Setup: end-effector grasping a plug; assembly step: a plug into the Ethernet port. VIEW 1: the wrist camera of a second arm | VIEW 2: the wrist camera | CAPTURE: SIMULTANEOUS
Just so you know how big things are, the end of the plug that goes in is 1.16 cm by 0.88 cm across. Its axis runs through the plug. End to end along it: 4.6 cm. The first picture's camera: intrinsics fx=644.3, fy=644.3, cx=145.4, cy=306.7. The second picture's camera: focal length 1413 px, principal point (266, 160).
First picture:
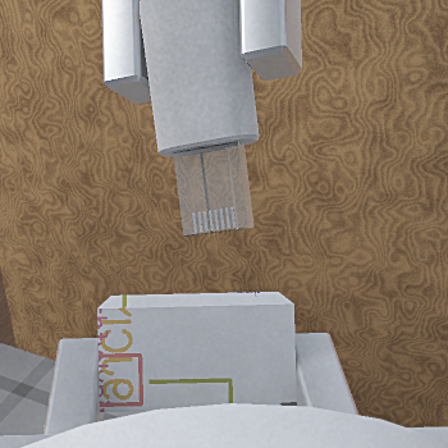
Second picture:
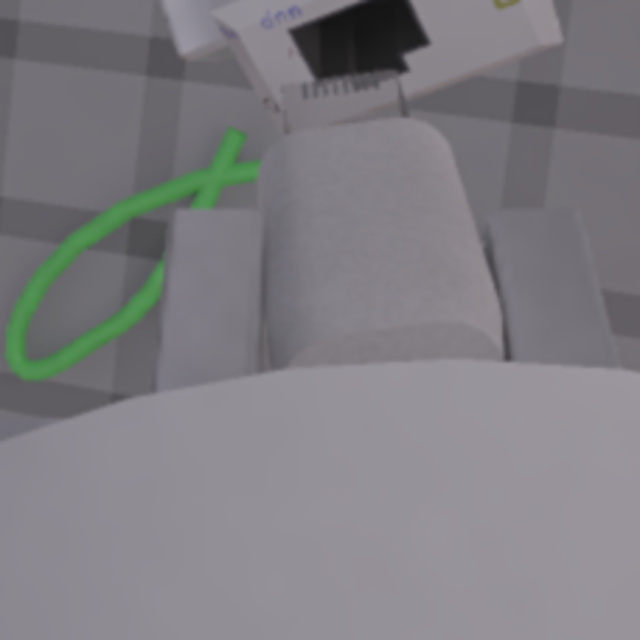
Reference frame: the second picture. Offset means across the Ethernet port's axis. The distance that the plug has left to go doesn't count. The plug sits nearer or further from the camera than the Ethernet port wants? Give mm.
Further, 0.9 mm.
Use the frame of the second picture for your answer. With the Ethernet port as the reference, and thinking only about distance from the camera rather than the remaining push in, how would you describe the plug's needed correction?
Closer to the camera
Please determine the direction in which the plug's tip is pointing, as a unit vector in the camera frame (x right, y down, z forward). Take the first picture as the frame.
[0.14, 0.99, 0.10]
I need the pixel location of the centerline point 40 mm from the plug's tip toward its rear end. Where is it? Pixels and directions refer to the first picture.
(190, 3)
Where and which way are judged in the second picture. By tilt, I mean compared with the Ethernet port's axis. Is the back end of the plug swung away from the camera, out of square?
No
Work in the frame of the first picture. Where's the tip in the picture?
(219, 232)
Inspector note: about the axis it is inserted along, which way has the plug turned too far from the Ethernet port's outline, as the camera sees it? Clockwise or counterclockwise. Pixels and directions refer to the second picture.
clockwise
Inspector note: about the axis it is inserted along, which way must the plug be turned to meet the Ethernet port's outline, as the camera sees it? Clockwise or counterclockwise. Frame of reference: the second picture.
counterclockwise
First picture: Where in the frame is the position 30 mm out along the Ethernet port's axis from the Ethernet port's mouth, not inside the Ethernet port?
(203, 128)
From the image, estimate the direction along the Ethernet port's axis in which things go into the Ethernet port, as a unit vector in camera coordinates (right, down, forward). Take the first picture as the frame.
[0.02, 1.00, 0.00]
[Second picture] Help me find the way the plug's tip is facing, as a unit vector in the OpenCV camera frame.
[-0.04, -0.48, 0.88]
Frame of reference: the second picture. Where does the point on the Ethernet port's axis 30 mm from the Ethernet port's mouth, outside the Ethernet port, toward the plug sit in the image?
(371, 216)
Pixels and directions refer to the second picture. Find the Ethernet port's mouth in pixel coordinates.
(359, 37)
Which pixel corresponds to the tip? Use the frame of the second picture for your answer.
(341, 105)
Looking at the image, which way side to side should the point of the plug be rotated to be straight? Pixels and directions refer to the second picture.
Right
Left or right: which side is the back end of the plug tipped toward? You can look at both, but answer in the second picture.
Right
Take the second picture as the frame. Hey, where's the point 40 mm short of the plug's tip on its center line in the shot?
(385, 340)
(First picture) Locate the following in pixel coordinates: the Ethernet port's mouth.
(207, 294)
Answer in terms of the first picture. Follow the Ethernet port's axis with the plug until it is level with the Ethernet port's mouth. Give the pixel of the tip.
(220, 293)
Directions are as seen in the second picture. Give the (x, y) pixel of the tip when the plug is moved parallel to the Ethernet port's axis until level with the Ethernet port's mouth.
(339, 45)
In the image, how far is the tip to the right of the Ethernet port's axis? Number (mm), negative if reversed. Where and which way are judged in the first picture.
2.4
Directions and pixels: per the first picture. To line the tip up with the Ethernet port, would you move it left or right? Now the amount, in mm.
left, 2.4 mm
